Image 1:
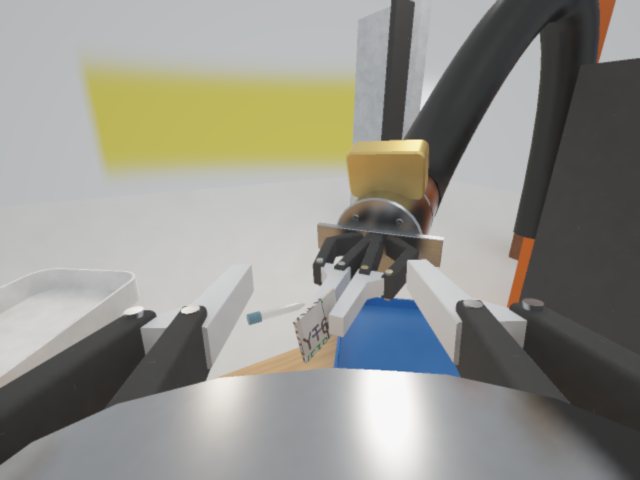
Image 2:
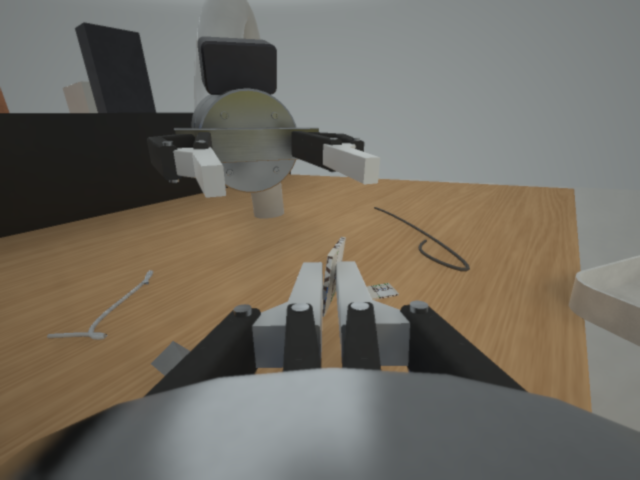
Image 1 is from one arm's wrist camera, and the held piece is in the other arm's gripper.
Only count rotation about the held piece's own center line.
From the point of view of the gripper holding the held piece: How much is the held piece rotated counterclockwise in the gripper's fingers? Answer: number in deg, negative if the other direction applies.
-9
